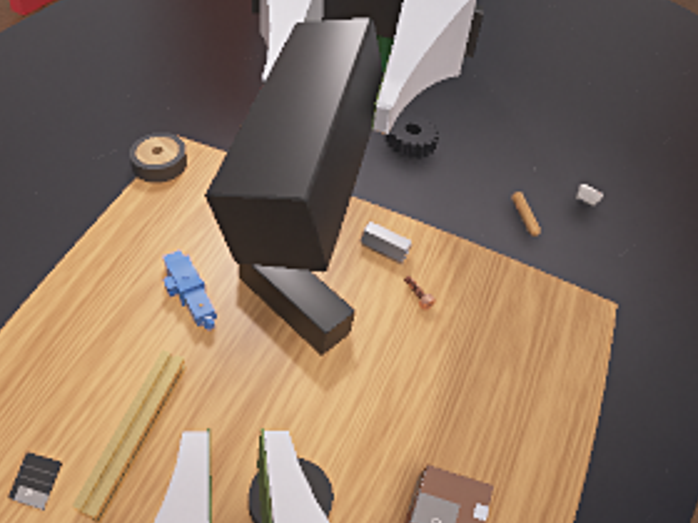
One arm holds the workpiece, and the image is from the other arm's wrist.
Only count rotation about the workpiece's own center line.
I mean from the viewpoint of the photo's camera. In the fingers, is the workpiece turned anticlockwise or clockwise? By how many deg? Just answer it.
15 degrees anticlockwise
